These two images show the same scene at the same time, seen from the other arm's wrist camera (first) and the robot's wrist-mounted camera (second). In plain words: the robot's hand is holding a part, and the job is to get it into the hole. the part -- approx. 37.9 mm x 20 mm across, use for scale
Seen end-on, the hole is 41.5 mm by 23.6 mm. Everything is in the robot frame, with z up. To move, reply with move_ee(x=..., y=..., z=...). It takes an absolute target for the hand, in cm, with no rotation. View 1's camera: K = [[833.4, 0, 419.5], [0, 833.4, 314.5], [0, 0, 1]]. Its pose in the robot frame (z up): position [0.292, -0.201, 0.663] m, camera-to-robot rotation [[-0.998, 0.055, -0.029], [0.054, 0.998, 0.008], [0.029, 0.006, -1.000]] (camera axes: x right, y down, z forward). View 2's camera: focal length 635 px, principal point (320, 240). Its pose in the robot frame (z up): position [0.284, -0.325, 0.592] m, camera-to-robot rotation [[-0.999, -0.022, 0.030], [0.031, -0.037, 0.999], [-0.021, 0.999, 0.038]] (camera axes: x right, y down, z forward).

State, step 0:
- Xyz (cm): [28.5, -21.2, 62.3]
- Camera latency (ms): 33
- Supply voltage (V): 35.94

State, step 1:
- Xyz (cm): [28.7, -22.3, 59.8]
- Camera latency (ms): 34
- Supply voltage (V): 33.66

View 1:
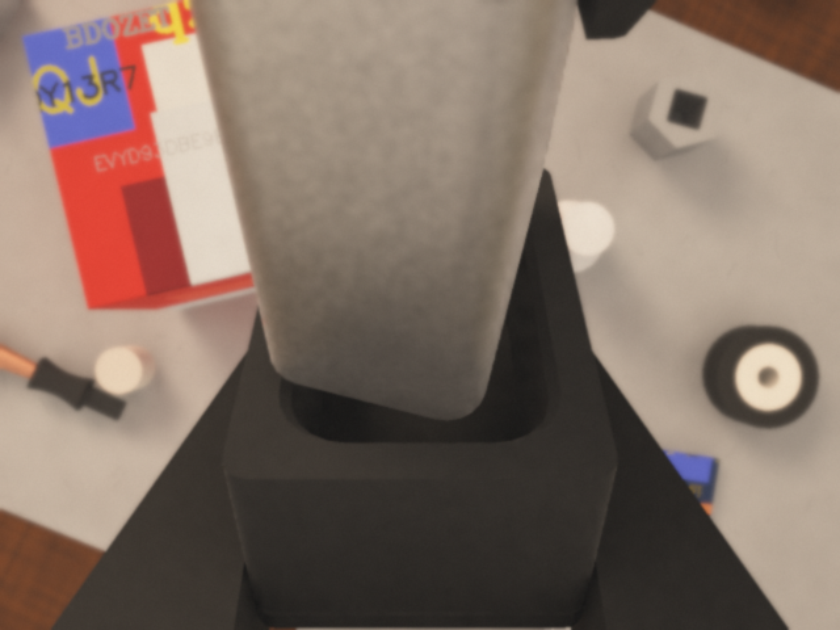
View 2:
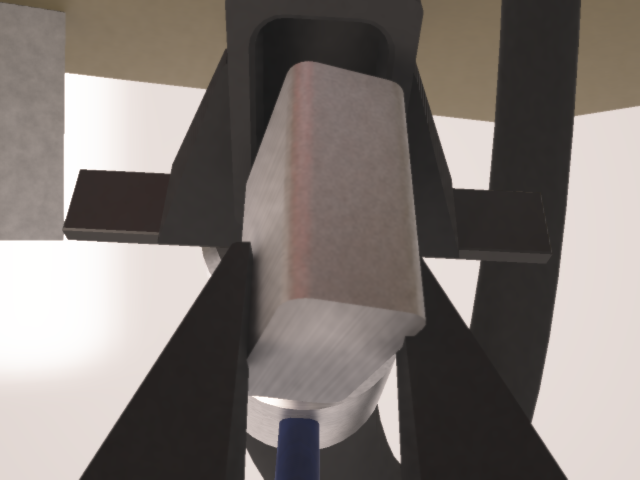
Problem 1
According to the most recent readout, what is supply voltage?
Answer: 33.66 V

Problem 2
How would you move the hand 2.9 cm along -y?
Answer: move_ee(x=28.7, y=-25.2, z=59.8)

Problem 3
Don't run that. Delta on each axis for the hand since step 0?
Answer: [0.2, -1.1, -2.5]
